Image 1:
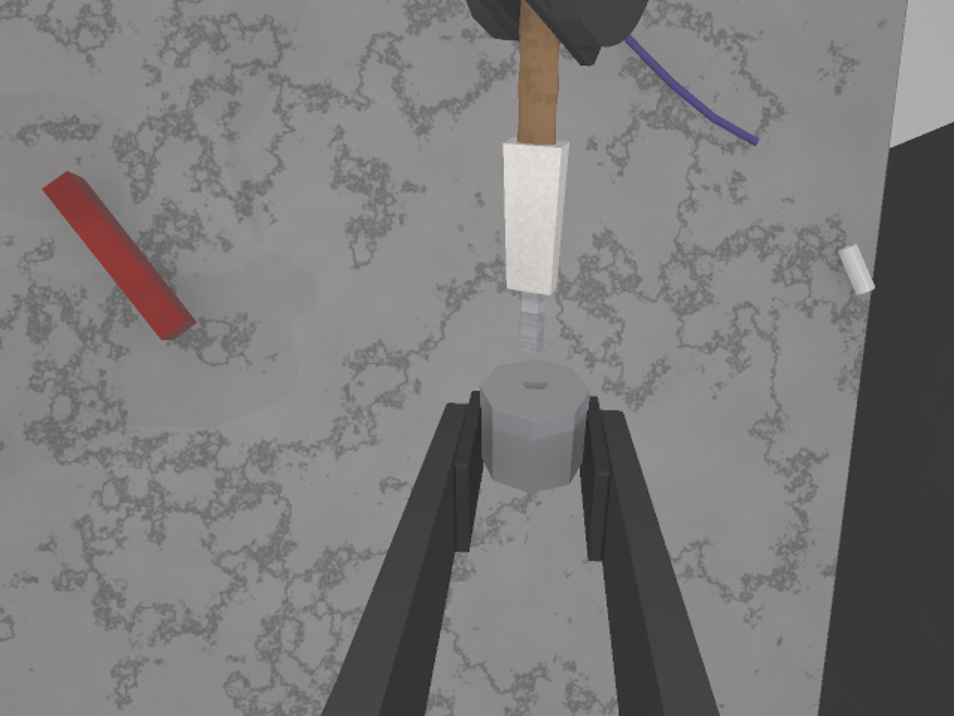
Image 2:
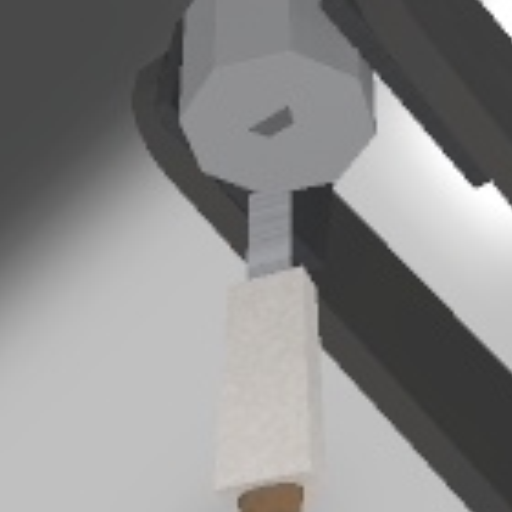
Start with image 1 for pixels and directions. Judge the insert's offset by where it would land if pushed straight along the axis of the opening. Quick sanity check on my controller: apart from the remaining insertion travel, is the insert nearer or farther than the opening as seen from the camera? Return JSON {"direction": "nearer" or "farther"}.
{"direction": "nearer"}
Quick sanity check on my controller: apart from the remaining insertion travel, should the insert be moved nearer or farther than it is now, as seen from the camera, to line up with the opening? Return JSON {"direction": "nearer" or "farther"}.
{"direction": "farther"}
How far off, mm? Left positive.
1.1 mm
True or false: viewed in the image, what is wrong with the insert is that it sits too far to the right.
False
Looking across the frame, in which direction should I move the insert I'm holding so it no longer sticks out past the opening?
To the right.
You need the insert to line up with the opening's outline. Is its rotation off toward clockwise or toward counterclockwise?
It's off toward clockwise.
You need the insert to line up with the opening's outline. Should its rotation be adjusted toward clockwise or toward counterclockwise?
It should be adjusted toward counterclockwise.
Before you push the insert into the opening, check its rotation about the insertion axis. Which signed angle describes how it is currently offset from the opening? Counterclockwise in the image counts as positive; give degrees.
-17°
